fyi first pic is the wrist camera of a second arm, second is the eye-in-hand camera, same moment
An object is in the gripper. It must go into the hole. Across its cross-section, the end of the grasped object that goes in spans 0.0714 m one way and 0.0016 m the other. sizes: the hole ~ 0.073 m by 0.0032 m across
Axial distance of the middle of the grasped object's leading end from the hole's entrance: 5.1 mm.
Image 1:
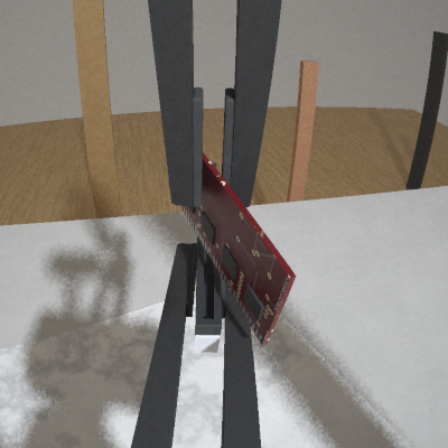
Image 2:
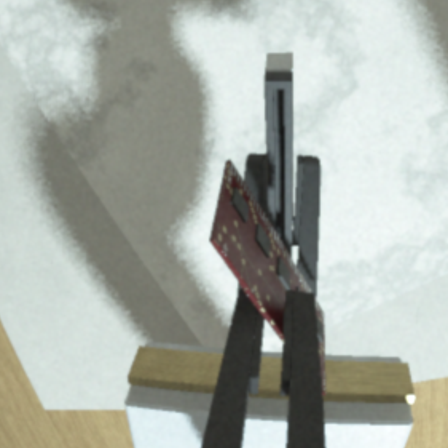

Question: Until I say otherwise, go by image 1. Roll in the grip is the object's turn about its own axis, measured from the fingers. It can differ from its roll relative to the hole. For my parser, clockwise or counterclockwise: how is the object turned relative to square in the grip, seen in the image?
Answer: counterclockwise
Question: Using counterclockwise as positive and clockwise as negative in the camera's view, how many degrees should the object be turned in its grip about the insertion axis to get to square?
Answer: -28°
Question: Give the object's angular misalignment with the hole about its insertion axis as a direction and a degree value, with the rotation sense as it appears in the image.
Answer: anticlockwise 25 deg
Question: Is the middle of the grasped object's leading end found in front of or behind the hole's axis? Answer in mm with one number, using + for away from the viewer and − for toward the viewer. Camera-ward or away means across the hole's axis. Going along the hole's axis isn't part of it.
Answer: -15.4
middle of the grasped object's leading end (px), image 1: (210, 254)
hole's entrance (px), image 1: (208, 229)
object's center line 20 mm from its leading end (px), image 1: (213, 212)
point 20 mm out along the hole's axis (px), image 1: (210, 189)
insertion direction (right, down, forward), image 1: [0.04, 0.72, 0.69]
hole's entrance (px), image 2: (280, 196)
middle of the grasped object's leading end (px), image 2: (281, 245)
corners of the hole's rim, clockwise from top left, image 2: (272, 88), (284, 88), (284, 280), (275, 280)
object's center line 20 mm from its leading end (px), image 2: (279, 290)
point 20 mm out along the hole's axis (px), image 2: (278, 239)
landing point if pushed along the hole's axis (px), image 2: (281, 235)
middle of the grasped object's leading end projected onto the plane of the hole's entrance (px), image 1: (210, 263)
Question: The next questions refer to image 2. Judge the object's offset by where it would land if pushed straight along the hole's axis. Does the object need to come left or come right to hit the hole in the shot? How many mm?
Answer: Left, 1.1 mm
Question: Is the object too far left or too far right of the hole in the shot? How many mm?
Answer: Right, 1.1 mm
